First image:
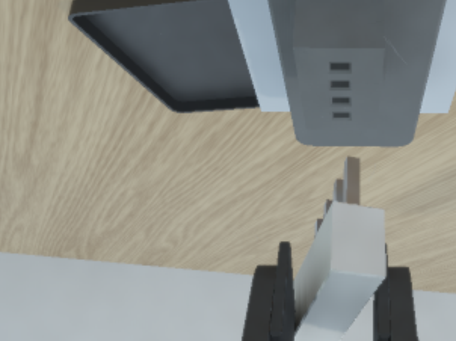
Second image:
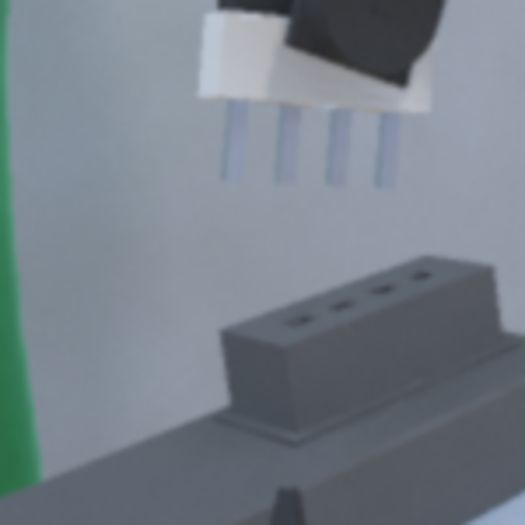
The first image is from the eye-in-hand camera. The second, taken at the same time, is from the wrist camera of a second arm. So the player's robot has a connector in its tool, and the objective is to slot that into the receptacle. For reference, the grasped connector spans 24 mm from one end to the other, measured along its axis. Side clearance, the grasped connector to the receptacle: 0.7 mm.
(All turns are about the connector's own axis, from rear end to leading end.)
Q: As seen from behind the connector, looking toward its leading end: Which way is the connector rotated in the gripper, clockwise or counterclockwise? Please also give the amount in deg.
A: 15° clockwise
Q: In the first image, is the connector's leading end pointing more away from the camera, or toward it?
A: Away
